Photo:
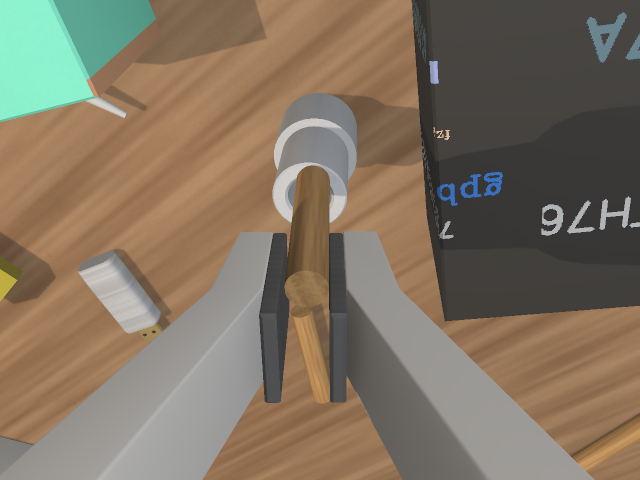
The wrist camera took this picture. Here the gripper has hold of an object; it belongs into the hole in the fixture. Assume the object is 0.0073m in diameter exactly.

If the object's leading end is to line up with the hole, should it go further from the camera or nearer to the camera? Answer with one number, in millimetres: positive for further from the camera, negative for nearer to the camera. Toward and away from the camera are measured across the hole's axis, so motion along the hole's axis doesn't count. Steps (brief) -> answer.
Tip at (313, 180), hole at (309, 197)
Gap along the axis ≈ 0.3 mm
Pushed straight in, it lands at (313, 180)
Its miss has a component of 17.6 px nearer to the camera
Scale that way ≈ 3.97 px/mm
Offset = 17.6 / 3.97 = 4.4 mm
Answer: 4.4

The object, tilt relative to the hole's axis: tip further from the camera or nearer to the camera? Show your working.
If it were straight, the object would be seen about 28° from end-on
It's seen about 26° from end-on
Its back end leans 28 - 26 = 2° nearer to the camera, so its tip points further from the camera
Answer: Further

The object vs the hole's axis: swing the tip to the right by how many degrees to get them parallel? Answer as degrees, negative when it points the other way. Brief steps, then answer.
Tip at (313, 180)
30 mm back along its center line: (308, 255)
If it were straight, that would be at (302, 259)
The difference has a component of 5.9 px to the right
At about 5.63 px/mm, that's 5.9 / 5.63 = 1.0 mm
Its back end leans asin(1.0 / 30) = 2° that way, so its tip points to the left
Answer: 2
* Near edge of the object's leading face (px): (315, 165)
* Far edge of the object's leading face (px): (311, 195)
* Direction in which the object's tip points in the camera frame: [0.02, -0.52, 0.85]
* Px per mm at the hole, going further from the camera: 3.9
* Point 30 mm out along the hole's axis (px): (297, 278)
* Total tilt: 3 degrees
